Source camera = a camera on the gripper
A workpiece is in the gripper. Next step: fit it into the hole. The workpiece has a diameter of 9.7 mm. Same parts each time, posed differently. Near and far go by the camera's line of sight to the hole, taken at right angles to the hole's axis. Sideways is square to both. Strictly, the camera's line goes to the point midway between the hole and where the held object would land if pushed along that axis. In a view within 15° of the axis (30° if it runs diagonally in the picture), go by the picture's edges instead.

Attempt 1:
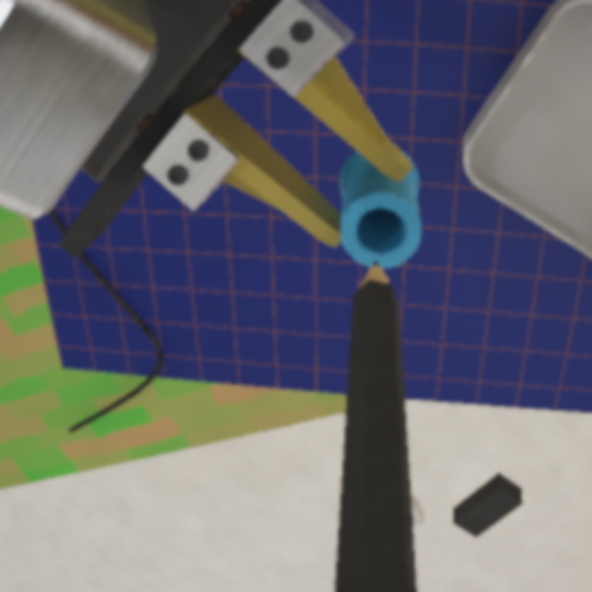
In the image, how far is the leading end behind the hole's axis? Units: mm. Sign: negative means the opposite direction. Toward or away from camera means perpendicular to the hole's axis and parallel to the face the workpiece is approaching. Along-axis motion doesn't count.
+6.0
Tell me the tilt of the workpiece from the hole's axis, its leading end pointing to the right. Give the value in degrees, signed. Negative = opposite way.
+0.1
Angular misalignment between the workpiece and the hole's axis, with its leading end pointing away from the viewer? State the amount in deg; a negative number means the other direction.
+3.2
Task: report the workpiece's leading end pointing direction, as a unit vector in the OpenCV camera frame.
[0.02, -0.44, 0.90]

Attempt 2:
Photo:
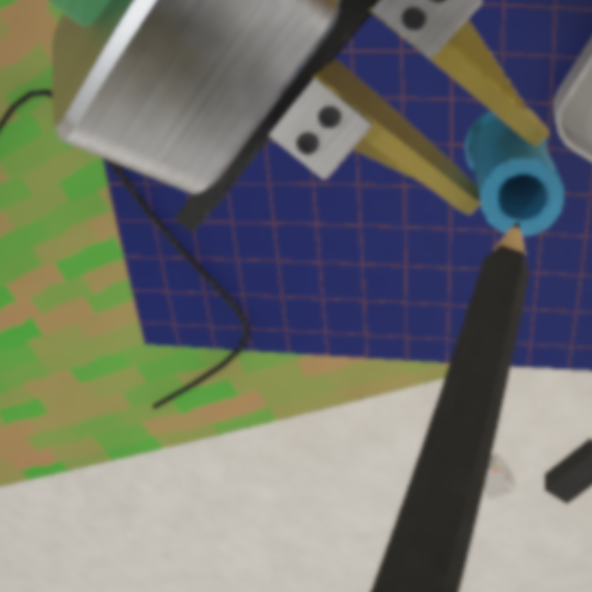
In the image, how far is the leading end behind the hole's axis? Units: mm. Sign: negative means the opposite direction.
+4.2
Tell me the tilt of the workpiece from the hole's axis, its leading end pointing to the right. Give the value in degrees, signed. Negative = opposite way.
+11.3
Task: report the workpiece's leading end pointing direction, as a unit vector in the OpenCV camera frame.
[0.27, -0.52, 0.81]

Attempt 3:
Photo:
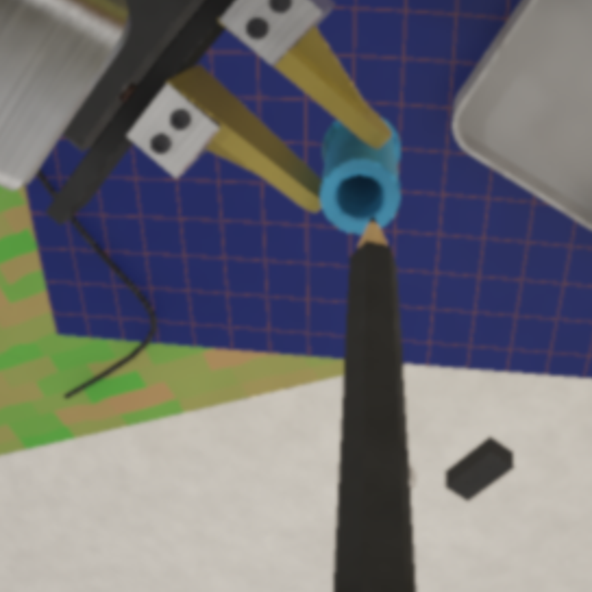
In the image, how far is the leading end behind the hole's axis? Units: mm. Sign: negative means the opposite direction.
+1.0
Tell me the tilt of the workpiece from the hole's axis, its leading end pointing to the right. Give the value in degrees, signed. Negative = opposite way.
0.0
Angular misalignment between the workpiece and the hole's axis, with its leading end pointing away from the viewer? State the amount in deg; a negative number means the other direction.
0.0
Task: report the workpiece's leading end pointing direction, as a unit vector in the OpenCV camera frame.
[0.01, -0.53, 0.85]
